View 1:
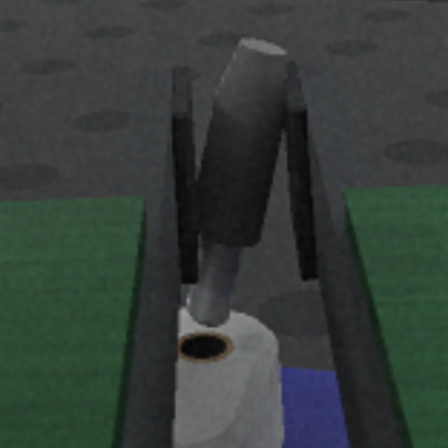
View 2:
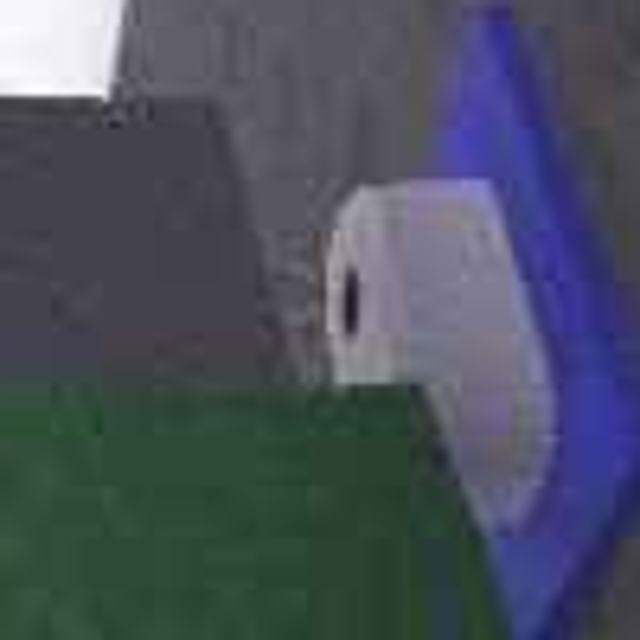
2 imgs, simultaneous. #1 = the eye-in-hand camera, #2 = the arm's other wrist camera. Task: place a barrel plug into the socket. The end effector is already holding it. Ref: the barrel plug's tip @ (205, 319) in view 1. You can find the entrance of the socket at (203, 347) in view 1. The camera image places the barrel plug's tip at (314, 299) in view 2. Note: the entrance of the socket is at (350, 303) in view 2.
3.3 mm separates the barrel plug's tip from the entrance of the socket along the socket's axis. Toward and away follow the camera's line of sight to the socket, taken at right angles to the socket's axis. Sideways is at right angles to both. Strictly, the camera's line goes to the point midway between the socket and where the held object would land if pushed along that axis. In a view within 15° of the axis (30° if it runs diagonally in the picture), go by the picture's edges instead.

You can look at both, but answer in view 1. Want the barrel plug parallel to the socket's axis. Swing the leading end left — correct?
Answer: no
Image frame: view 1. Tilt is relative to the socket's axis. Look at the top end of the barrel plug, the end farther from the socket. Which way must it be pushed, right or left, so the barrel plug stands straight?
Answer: Left
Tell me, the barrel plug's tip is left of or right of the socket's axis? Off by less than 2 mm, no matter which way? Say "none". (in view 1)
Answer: none
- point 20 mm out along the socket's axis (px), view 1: (192, 180)
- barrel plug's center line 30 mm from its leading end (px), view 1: (256, 78)
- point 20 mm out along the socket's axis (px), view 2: (120, 306)
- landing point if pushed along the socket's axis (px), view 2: (351, 298)
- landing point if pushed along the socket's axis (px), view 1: (207, 346)
